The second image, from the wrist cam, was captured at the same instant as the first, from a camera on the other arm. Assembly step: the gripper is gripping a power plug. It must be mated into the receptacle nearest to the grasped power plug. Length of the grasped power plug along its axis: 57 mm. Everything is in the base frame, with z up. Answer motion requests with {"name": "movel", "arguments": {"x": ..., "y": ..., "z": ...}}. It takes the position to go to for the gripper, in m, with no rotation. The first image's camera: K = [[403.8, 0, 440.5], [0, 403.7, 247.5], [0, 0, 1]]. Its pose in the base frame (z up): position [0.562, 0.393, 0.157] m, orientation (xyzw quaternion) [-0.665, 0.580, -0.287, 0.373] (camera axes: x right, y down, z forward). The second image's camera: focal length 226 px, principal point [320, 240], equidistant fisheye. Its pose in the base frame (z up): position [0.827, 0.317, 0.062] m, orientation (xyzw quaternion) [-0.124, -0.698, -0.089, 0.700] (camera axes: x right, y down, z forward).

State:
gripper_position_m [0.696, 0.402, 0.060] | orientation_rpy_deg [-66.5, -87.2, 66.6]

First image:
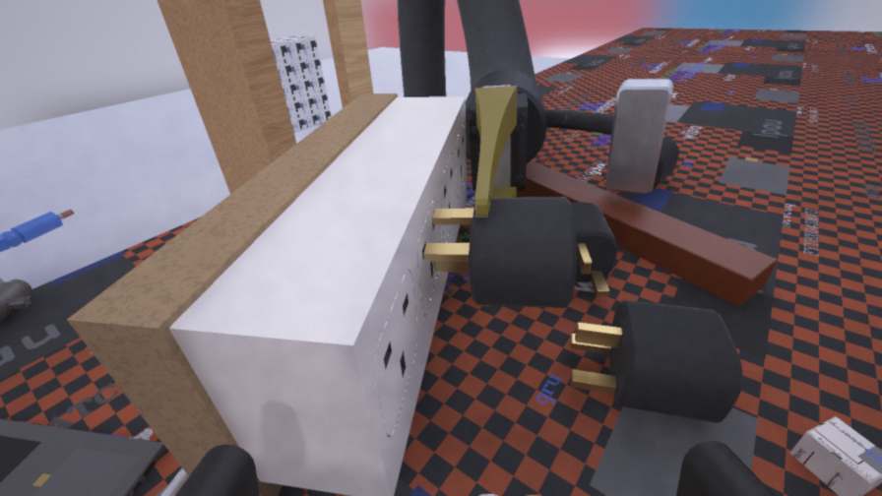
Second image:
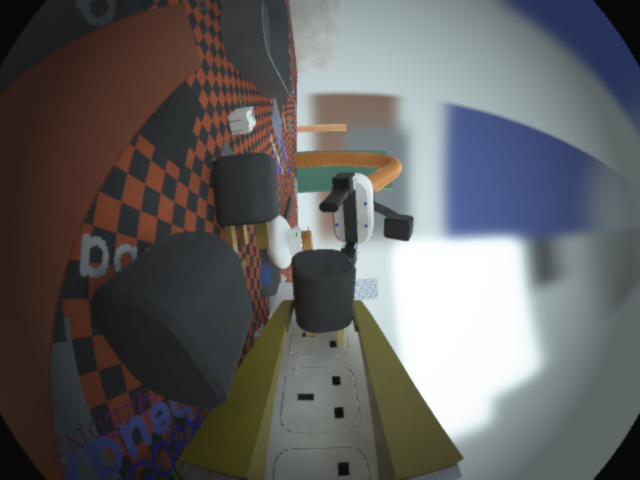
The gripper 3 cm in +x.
{"name": "movel", "arguments": {"x": 0.726, "y": 0.402, "z": 0.060}}
